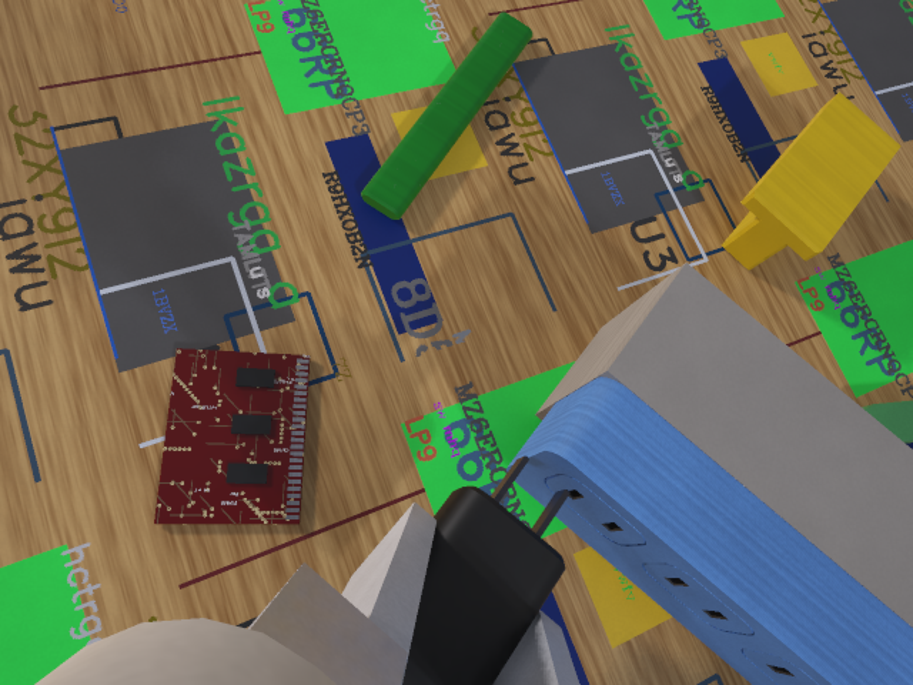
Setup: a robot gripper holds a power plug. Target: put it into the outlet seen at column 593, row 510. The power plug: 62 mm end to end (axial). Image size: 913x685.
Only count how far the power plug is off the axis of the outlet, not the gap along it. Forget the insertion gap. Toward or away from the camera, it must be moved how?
Away from the camera

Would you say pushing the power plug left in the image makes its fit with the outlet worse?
Yes
